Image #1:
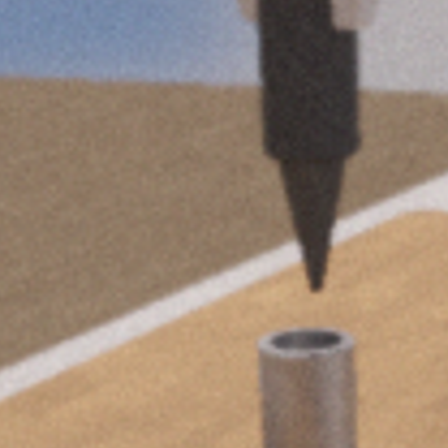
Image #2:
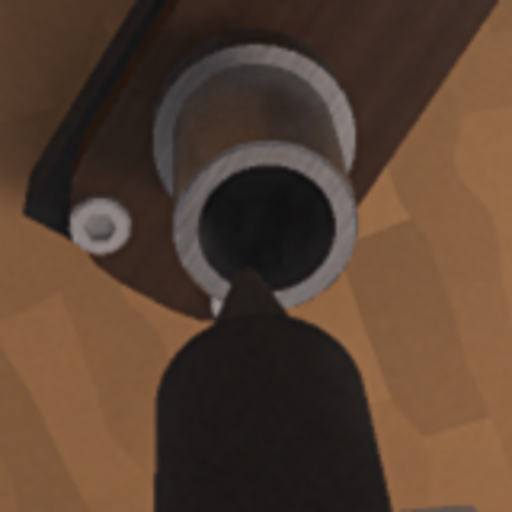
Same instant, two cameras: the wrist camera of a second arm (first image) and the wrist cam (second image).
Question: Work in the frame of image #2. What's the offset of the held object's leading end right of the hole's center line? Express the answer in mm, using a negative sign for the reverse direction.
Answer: -2.3
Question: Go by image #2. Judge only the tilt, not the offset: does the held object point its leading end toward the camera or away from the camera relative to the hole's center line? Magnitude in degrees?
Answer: 0 deg
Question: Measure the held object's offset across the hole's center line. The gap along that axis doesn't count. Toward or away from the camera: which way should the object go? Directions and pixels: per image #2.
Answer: Toward the camera
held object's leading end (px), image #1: (316, 290)
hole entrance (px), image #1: (306, 340)
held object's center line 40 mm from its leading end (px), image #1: (308, 44)
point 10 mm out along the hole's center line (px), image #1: (304, 283)
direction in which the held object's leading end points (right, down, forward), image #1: [0.05, 0.89, 0.45]
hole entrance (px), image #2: (266, 229)
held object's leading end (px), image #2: (247, 279)
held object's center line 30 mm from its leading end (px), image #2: (265, 451)
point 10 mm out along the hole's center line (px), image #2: (273, 273)
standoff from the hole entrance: 9.0 mm
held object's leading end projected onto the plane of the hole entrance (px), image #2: (242, 239)
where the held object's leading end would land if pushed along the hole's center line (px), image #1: (318, 341)
